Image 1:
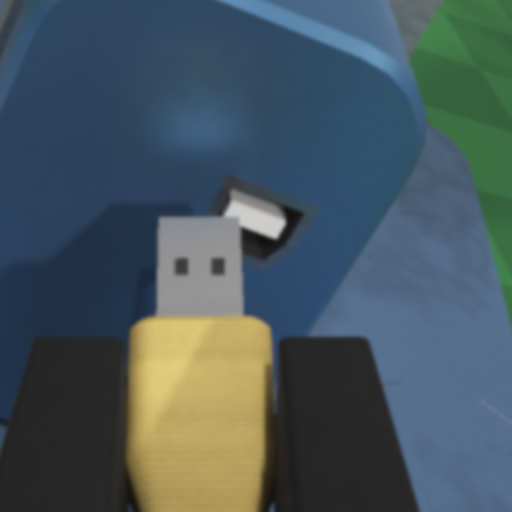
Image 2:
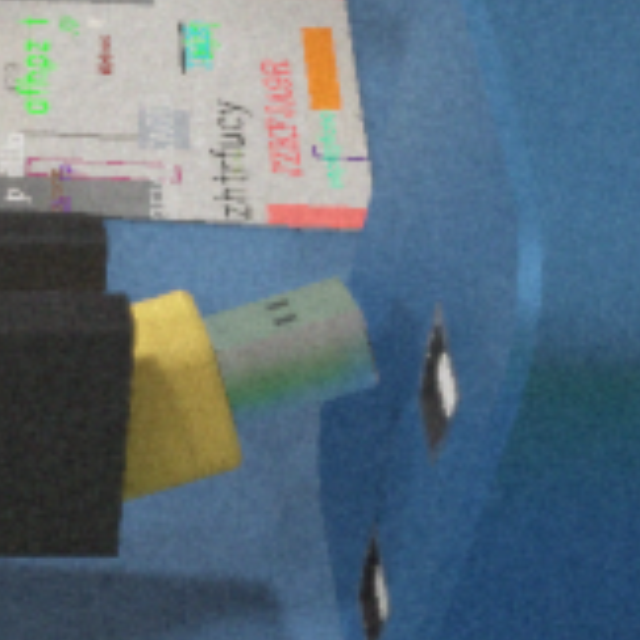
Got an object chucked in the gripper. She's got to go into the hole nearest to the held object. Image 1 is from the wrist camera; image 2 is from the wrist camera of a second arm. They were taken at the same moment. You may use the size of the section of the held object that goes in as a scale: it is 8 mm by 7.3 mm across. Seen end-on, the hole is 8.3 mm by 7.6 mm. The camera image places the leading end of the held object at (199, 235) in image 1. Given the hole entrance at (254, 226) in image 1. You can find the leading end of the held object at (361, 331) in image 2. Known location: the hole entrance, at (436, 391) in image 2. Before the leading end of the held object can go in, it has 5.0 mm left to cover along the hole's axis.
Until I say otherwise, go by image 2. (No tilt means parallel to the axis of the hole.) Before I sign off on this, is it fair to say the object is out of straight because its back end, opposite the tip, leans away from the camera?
Yes
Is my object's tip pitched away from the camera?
No.
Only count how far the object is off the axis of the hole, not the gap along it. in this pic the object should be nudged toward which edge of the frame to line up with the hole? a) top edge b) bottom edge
b
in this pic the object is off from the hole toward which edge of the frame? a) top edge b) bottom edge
a
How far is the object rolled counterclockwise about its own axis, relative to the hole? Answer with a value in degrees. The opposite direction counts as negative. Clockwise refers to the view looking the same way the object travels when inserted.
+24.3
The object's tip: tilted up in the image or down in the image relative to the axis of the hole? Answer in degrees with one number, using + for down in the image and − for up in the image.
-18.4
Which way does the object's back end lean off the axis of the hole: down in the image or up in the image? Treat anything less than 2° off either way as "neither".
down
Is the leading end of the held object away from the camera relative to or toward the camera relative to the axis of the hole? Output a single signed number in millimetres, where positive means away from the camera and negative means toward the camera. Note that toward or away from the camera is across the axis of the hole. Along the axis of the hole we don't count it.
+4.5
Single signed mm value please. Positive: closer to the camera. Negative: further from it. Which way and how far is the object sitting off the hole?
-4.5
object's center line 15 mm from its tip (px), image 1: (200, 378)
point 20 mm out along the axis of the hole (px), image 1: (263, 367)
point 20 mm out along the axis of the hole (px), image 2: (180, 387)
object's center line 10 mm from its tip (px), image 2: (240, 368)
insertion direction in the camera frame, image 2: [1.00, 0.02, -0.01]
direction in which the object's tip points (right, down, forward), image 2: [0.95, -0.29, -0.14]
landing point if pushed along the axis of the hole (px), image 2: (424, 332)
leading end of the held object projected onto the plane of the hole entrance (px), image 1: (199, 204)
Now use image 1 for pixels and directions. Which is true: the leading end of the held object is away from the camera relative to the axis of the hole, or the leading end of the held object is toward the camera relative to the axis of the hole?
toward
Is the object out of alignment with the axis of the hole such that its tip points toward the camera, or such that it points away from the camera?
toward
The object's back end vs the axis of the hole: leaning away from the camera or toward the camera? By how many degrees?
19.5° away
